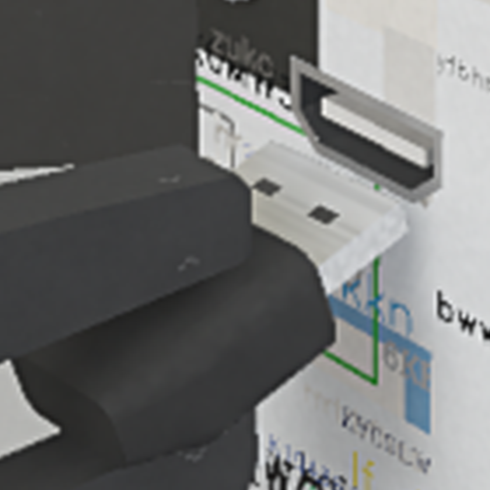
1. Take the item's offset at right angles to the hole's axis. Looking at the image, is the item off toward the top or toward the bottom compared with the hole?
It's off toward the bottom of the image.

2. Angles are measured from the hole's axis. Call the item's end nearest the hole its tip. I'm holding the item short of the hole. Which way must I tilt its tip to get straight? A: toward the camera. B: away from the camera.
B

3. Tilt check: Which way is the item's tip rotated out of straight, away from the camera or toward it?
The tip is rotated 8.6° toward the camera.

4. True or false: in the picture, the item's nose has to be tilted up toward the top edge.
False

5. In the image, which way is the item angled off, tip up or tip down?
Tip up

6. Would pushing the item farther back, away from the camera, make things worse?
Yes

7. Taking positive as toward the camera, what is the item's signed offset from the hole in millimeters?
-3 mm
